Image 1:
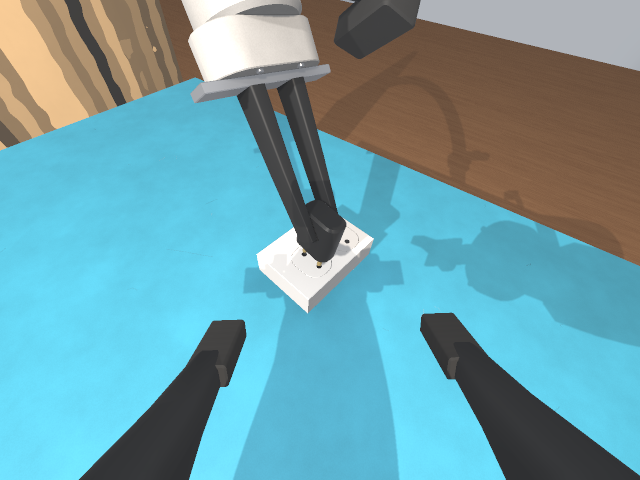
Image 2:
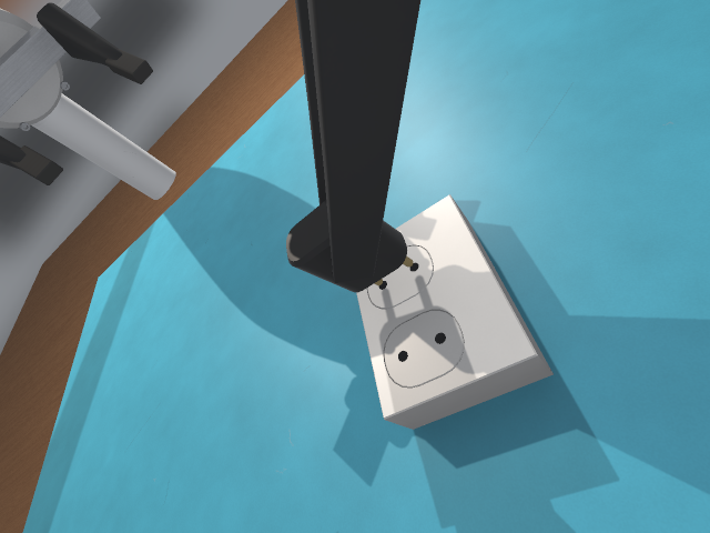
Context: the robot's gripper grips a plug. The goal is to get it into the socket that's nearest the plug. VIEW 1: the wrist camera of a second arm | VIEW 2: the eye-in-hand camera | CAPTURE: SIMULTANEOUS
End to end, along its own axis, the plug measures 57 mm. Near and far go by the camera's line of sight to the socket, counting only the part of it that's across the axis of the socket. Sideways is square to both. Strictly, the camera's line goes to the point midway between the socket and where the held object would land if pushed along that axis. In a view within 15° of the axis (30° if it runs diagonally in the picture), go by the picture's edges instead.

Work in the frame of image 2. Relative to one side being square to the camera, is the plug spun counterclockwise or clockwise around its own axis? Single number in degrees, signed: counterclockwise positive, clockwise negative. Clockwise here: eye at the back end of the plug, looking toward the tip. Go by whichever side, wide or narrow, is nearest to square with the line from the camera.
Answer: -36
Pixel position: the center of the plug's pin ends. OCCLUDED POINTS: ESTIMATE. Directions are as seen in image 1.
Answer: (311, 257)
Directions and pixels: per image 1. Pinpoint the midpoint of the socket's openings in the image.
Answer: (311, 260)
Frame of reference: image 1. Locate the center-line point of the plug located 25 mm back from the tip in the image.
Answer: (317, 240)
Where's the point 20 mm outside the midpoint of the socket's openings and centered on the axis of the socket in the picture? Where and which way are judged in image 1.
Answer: (312, 246)
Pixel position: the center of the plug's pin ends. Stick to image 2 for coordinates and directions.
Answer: (394, 272)
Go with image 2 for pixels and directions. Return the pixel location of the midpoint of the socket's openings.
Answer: (398, 276)
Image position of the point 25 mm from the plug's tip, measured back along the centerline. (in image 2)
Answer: (364, 256)
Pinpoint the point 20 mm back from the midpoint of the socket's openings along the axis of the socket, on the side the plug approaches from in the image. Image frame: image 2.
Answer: (377, 257)
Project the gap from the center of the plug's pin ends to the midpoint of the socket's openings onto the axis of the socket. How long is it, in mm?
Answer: 3.8 mm
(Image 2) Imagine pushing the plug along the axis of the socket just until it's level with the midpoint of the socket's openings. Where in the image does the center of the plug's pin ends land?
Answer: (398, 276)
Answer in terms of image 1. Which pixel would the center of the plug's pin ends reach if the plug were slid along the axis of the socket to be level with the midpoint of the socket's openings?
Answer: (311, 260)
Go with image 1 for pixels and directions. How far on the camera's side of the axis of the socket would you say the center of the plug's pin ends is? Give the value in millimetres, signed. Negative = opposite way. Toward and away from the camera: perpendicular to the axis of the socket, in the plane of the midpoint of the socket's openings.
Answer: 0.0
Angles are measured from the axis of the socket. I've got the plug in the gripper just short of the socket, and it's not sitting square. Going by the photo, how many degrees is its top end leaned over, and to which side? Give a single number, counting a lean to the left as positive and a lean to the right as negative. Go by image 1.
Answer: -9°
